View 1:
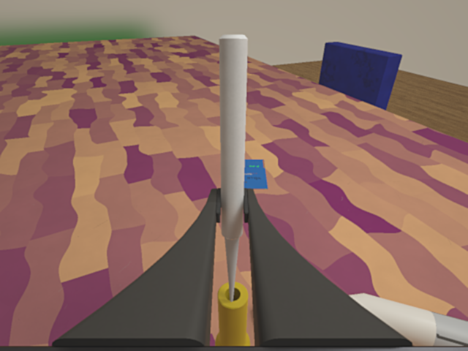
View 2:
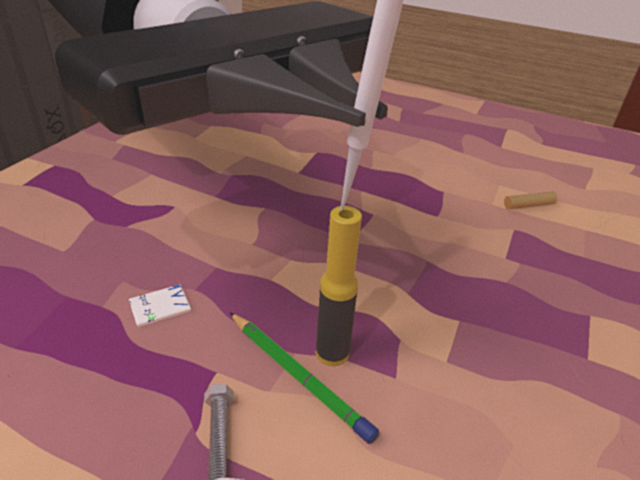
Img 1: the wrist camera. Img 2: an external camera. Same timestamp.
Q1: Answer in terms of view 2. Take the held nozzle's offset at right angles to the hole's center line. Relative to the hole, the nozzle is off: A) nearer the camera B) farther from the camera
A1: B
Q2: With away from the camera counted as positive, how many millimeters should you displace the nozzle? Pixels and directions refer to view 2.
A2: -2.9 mm
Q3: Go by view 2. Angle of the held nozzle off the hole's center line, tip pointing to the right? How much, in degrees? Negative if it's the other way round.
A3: -6
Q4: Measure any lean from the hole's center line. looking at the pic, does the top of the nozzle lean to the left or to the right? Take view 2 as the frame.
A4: right
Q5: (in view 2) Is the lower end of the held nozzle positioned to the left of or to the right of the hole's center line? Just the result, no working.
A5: Left
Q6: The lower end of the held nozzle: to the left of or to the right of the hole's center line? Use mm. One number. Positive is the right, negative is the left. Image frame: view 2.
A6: -2.1
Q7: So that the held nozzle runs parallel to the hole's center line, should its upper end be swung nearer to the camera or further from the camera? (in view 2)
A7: Further
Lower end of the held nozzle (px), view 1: (231, 300)
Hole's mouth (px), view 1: (232, 294)
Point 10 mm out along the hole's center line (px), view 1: (232, 279)
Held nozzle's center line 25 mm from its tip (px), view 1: (231, 255)
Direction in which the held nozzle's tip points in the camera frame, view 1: [-0.01, 0.91, 0.42]
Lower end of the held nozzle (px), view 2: (341, 209)
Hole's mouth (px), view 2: (346, 214)
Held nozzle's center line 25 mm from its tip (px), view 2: (352, 165)
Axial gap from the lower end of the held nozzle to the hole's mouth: 0.2 mm
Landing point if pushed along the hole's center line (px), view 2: (341, 210)
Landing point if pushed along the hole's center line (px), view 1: (231, 301)
